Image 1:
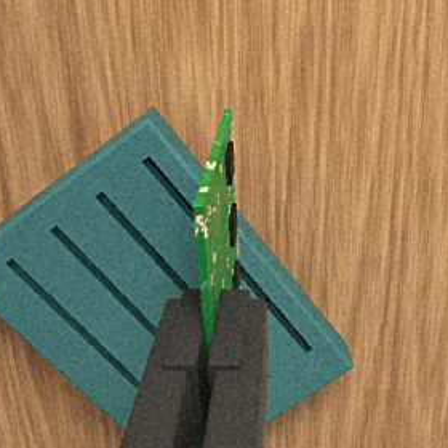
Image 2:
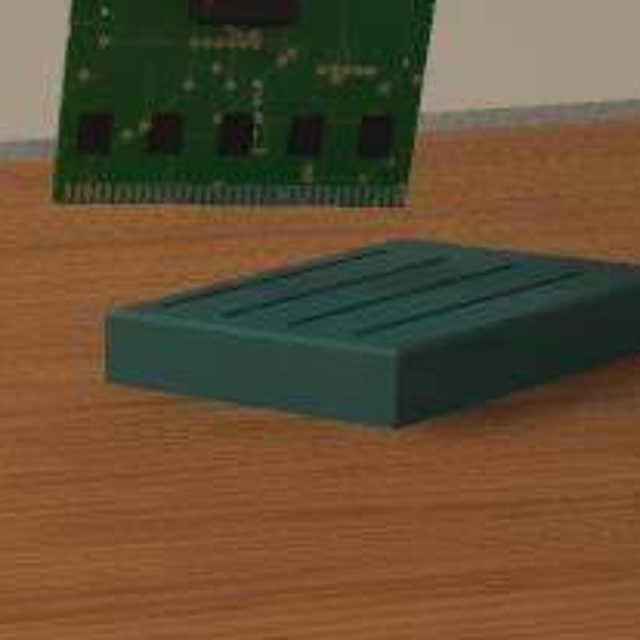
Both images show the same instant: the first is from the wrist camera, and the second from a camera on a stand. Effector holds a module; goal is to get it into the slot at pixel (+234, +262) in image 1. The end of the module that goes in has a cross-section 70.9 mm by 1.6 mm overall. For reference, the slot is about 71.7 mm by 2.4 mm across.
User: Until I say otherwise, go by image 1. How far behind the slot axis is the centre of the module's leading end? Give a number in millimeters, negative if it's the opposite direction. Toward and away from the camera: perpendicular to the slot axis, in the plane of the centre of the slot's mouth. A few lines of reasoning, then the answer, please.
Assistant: Image 1: leading end at x=236, y=252, slot at x=234, y=262
Image 2: leading end at x=228, y=204, slot at x=277, y=277
Let g be the gap along the axis, d the offset away from image 1's camera, and s the offset to the right in image 1
s ≈ 0.6 mm
In image 1 it looks -2.5 mm out along the axis: 0.43 g + 0.9 d = -2.5
In image 2 it looks 14.3 mm out along the axis: 0.98 g + 0.05 d + 0.18 s = 14.3
Solving: g = 15.0 mm, d = -9.9 mm
Final answer: -9.9
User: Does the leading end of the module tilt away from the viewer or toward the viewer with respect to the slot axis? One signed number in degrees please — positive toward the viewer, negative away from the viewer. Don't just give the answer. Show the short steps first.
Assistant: Leading end at x=236, y=252
10 mm back along its center line: x=232, y=273
If it were straight, that would be at x=236, y=270
The difference has a component of 3.2 px away from the viewer
At about 3.93 px/mm, that's 3.2 / 3.93 = 0.8 mm
Its tail end leans asin(0.8 / 10) = 5° that way, so its leading end points toward the viewer
Final answer: 5
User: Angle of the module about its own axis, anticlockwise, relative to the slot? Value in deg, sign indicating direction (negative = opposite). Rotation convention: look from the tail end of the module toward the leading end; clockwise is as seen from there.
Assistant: -35
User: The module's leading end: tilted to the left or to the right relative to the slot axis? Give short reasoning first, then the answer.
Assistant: Leading end at x=236, y=252
10 mm back along its center line: x=232, y=273
If it were straight, that would be at x=236, y=270
The difference has a component of 4.5 px to the left
At about 4.4 px/mm, that's 4.5 / 4.4 = 1.0 mm
Its tail end leans asin(1.0 / 10) = 6° that way, so its leading end points to the right
Final answer: Right
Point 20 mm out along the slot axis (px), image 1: x=235, y=298
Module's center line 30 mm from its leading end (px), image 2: x=247, y=49
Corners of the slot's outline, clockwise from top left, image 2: x=155, y=306, x=380, y=250, x=390, y=251, x=165, y=307
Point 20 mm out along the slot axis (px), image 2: x=279, y=175
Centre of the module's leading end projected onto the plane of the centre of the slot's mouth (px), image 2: x=226, y=280
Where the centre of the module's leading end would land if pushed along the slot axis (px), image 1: x=235, y=228
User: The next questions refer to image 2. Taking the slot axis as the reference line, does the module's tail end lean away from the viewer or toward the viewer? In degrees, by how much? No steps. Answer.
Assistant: Toward, 4°
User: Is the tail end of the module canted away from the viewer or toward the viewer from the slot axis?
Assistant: Toward
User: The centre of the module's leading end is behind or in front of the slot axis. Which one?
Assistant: In front
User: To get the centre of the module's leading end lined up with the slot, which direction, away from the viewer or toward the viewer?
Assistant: Away
